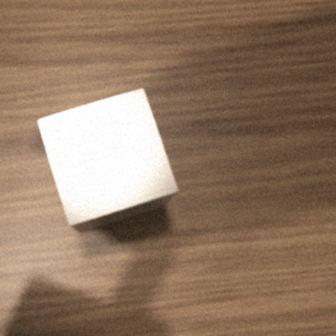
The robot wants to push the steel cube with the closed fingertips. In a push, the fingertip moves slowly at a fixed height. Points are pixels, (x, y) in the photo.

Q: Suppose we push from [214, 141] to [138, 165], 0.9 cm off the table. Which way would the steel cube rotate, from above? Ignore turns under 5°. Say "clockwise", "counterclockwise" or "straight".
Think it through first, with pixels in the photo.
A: In the photo, it goes mostly left.
The center of mass is at [108, 167]. Projected to the push's height, it's at [109, 173].
The push's line passes through the center of mass.
Pushing left, through the center of mass, slides it with almost no turn.
Answer: straight
